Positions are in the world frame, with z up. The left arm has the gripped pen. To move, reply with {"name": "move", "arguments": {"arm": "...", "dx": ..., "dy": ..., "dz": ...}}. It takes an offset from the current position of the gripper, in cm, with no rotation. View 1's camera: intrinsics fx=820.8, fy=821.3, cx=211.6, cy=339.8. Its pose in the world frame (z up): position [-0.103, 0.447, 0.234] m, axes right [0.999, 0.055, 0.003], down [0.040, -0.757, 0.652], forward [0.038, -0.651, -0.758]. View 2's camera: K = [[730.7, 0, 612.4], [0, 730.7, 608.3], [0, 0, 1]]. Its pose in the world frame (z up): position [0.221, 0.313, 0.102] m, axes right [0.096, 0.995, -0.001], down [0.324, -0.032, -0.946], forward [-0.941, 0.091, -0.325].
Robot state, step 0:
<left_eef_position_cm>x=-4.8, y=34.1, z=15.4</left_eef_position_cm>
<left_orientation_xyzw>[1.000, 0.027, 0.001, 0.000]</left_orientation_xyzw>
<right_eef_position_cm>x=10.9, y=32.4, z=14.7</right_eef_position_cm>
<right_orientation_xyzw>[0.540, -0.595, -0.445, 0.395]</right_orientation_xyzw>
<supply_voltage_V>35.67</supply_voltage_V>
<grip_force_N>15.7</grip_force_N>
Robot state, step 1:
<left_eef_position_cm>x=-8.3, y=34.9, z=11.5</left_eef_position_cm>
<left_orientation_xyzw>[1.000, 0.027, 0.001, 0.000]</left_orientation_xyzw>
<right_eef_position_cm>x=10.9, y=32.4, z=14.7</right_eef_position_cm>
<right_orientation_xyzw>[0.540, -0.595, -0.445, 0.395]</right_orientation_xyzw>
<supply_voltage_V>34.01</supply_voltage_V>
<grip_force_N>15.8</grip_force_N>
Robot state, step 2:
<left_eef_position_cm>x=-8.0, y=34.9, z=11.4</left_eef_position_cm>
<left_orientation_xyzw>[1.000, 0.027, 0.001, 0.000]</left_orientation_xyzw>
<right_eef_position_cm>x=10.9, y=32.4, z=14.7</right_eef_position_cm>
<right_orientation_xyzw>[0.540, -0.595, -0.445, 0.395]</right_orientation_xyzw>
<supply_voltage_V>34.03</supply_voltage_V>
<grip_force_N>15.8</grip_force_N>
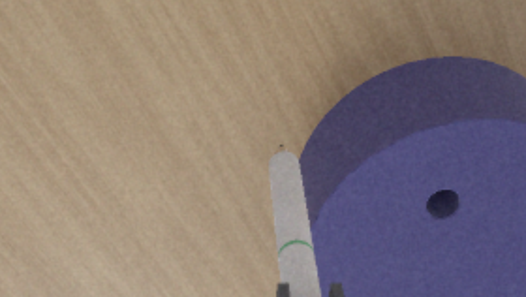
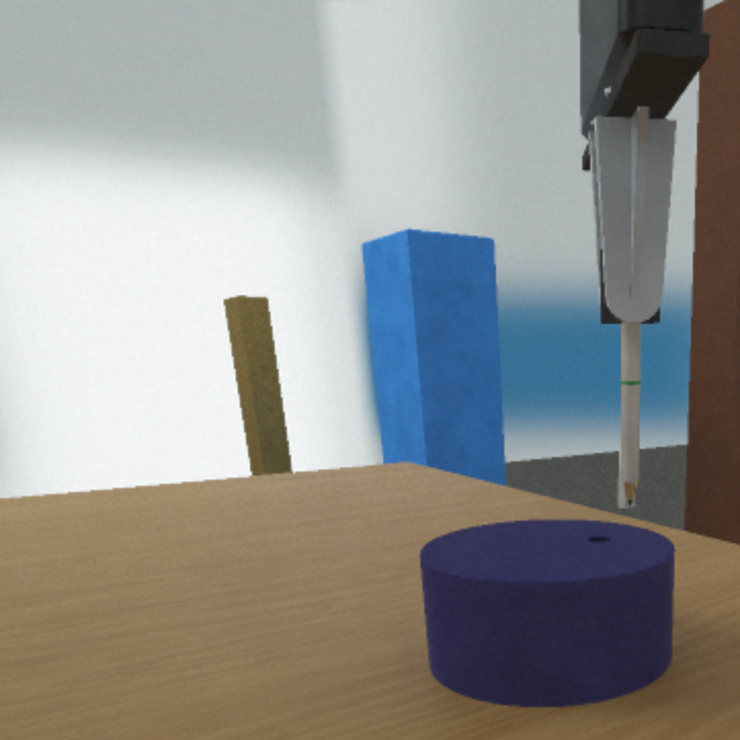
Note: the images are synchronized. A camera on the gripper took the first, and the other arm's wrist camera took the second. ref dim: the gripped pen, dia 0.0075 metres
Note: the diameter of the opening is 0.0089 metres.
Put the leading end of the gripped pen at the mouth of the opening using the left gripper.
{"name": "move", "arguments": {"arm": "left", "dx": 4.6, "dy": -1.7, "dz": -0.3}}
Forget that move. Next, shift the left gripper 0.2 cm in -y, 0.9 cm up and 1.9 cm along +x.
{"name": "move", "arguments": {"arm": "left", "dx": 1.9, "dy": -0.2, "dz": 0.9}}
